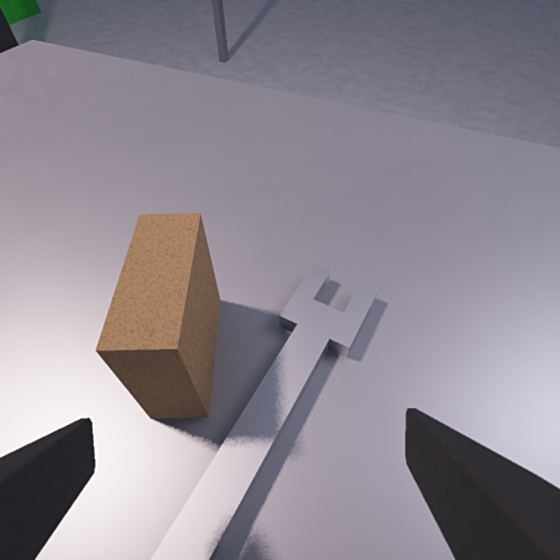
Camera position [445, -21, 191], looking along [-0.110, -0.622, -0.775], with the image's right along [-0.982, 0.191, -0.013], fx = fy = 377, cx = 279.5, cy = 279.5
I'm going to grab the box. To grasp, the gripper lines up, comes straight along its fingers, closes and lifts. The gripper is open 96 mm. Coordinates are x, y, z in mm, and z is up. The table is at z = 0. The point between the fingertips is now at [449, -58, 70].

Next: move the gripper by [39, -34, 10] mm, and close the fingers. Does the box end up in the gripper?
No

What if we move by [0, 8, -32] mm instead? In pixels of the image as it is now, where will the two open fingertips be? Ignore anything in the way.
[126, 492] and [392, 484]

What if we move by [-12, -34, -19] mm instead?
[153, 366] and [389, 359]

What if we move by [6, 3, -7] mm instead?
[80, 463] and [384, 455]
